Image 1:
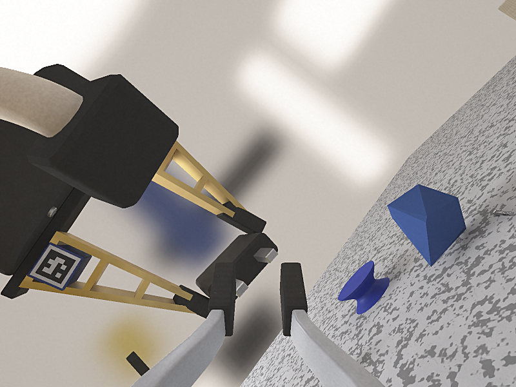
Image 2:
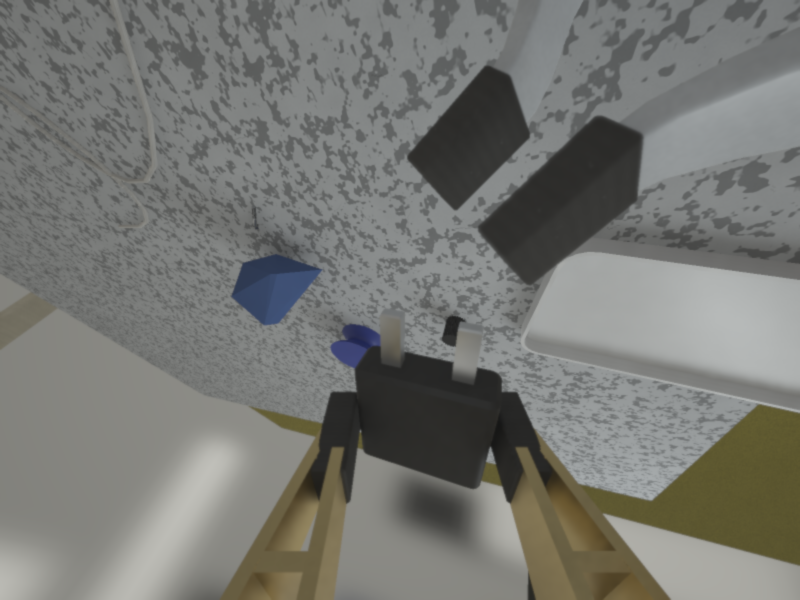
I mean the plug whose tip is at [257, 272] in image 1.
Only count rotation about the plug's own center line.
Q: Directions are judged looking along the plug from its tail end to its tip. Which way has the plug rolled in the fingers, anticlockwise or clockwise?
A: anticlockwise
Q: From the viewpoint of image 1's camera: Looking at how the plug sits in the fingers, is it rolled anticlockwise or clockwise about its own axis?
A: clockwise
